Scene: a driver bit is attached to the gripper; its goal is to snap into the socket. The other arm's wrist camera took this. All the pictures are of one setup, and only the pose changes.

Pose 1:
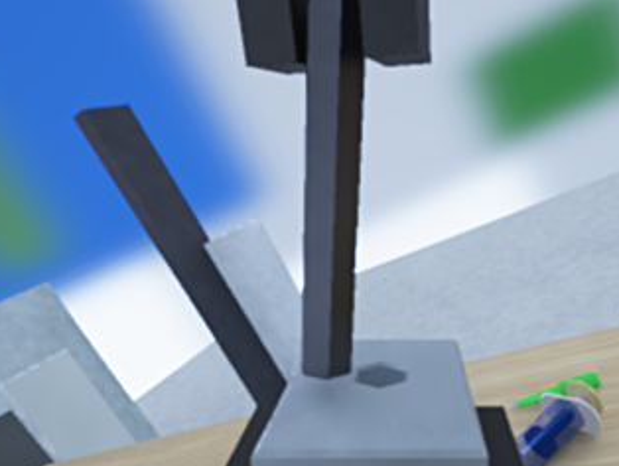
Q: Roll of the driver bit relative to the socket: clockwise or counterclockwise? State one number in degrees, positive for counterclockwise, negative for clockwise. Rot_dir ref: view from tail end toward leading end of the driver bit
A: 14
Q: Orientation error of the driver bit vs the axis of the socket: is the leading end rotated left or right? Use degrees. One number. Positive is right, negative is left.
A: -5
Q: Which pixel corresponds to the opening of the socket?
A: (380, 374)

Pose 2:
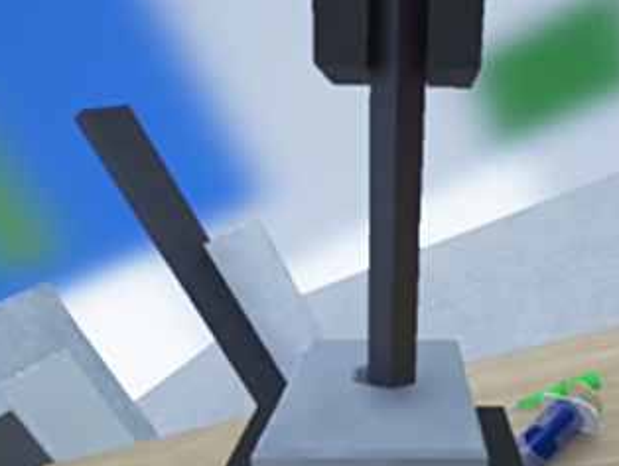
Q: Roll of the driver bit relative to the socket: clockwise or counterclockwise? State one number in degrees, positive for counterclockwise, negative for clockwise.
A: -2
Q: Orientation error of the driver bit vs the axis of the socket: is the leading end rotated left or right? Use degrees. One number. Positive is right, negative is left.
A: -2
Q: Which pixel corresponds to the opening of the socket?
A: (380, 374)

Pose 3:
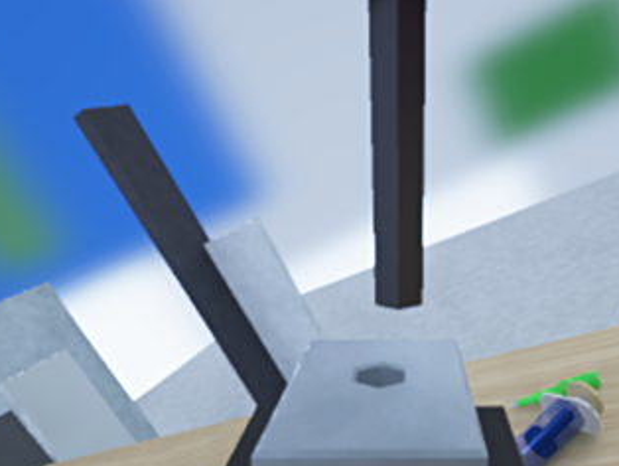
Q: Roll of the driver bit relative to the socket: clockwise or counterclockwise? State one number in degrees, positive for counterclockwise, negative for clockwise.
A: 0
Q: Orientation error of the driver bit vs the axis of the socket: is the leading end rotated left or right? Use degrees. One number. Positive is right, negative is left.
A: 0
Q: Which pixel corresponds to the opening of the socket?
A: (380, 374)

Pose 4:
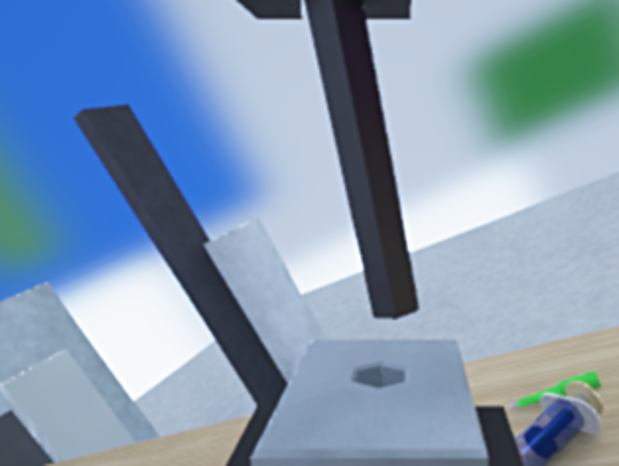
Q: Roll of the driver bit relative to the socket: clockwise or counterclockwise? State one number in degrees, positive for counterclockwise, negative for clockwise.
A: 0
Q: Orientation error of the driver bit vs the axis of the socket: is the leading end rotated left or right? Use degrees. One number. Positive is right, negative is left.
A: 10
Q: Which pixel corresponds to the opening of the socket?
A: (380, 374)

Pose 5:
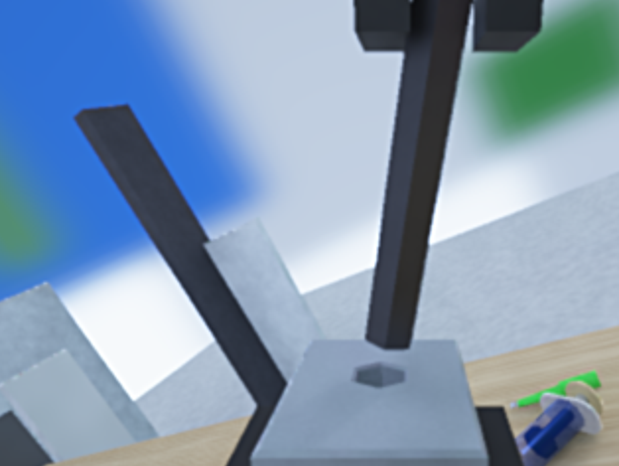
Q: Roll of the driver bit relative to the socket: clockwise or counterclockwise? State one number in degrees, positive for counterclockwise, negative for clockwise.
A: -7
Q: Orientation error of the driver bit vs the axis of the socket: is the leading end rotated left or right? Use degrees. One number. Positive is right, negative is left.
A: -9
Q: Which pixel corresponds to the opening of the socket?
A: (380, 374)

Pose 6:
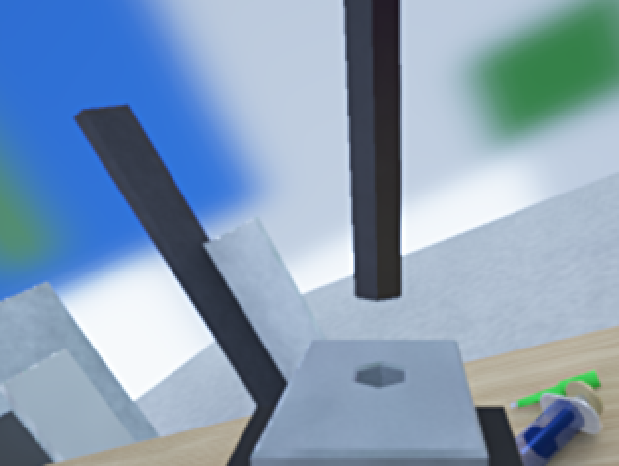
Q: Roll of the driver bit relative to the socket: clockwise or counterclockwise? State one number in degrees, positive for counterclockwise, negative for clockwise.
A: 0
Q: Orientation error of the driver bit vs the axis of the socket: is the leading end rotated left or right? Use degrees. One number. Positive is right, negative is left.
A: 0
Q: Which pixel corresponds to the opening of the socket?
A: (380, 374)

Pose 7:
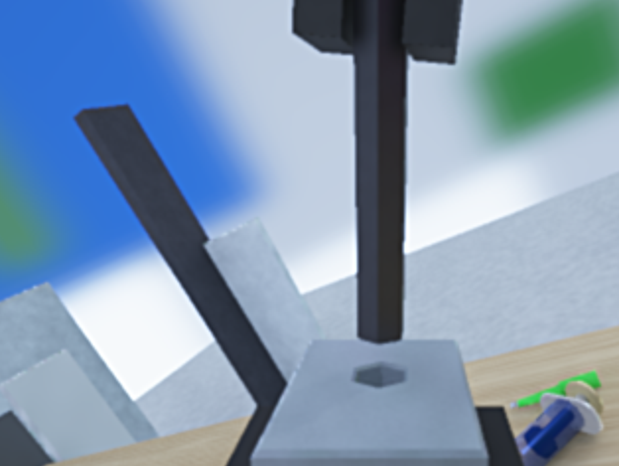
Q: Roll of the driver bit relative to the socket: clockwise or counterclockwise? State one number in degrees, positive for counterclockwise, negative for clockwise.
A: -5
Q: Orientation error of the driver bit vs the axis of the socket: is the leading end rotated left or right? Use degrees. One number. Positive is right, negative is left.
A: -1
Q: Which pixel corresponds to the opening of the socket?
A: (380, 374)

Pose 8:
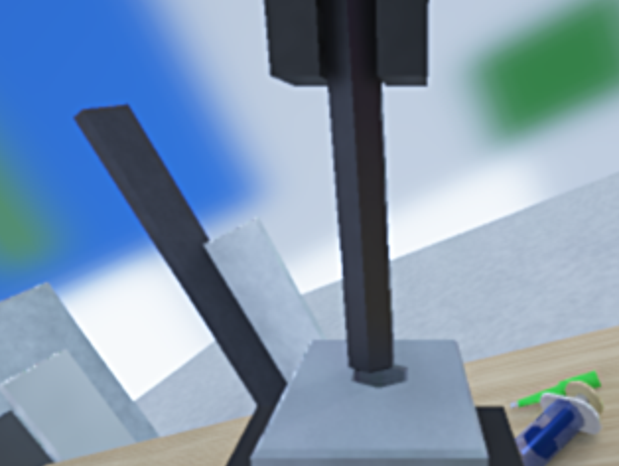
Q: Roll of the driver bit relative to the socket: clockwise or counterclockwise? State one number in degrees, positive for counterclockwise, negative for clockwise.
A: -2
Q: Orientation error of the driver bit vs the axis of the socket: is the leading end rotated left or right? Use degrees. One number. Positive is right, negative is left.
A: 2
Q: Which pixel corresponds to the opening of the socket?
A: (380, 374)
